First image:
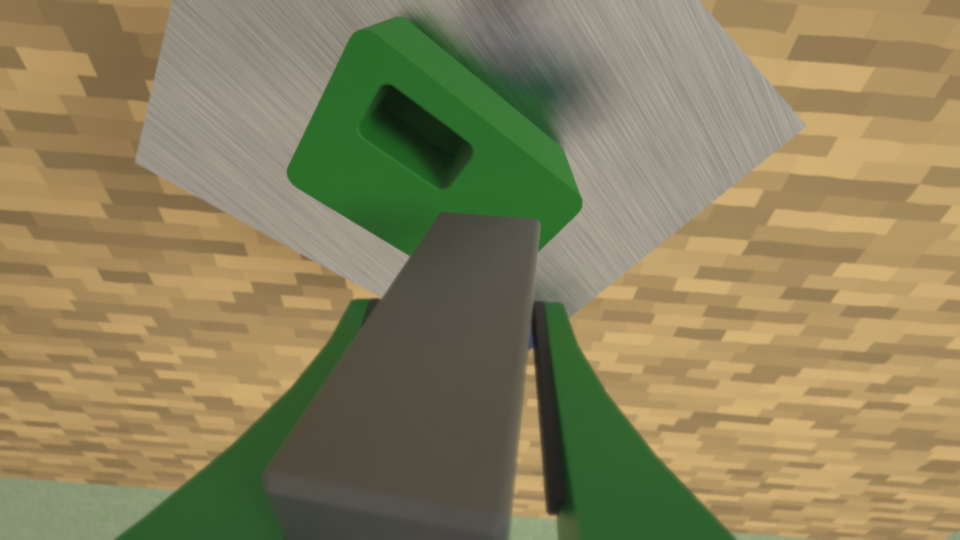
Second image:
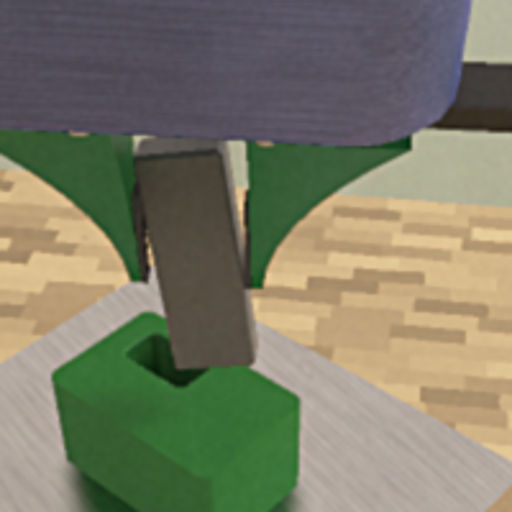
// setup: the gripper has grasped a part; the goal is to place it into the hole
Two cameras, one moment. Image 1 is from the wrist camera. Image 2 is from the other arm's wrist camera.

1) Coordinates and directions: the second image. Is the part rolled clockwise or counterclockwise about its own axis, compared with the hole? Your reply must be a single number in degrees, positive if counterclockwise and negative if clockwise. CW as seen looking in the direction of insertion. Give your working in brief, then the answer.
Across its tip, its midline runs from (182, 359) to (253, 355)
Matched to the hole, that would run from (192, 346) to (244, 368)
So it's rolled about 37° counterclockwise
=> 37
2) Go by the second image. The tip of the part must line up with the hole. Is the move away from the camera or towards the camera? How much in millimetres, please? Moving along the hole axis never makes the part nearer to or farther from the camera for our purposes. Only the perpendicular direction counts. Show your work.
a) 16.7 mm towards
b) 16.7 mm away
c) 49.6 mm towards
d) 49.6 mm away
The second image: tip at (218, 357), hole at (167, 359)
The first image: tip at (488, 237), hole at (415, 141)
Let g be the gap along the axis, d the offset away from the second image's camera, and s the offset to the right in the second image
s ≈ 12.9 mm
In the second image it looks -0.6 mm out along the axis: 0.76 g + 0.65 d - 0.02 s = -0.6
In the first image it looks 8.8 mm out along the axis: 0.36 g - 0.7 d - 0.61 s = 8.8
Solving: g = 13.8 mm, d = -16.7 mm
=> b
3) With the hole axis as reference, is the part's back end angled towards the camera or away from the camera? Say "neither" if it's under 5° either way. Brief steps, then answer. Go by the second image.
If it were straight, the part would be seen about 49° from end-on
It's seen about 56° from end-on
Its back end leans 56 - 49 = 7° away from the camera, so its tip points towards the camera
=> away
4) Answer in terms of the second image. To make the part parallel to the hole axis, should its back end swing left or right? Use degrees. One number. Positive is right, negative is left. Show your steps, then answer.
Tip at (218, 357)
50 mm back along its center line: (183, 167)
If it were straight, that would be at (210, 178)
The difference has a component of 26.1 px left
At about 4.68 px/mm, that's 26.1 / 4.68 = 5.6 mm
Its back end leans asin(5.6 / 50) = 6° that way, so its tip points right
=> 6
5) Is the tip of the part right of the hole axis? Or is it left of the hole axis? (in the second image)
right
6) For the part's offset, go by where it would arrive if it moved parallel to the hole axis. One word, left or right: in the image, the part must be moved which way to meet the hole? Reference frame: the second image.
left
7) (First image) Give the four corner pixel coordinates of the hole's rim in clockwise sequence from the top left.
(383, 79), (476, 149), (443, 193), (354, 132)
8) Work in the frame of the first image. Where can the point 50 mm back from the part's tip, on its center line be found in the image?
(404, 475)
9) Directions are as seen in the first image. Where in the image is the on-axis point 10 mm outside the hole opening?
(406, 158)
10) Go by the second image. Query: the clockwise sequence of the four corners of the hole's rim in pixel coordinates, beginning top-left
(121, 353), (154, 330), (213, 365), (180, 389)
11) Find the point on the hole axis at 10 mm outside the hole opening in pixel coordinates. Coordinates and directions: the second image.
(164, 329)
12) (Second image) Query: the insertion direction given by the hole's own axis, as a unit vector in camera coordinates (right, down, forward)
[0.01, 0.69, 0.72]
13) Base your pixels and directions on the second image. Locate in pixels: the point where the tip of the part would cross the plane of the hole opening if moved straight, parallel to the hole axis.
(219, 399)
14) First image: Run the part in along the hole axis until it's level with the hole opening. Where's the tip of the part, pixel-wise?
(490, 205)
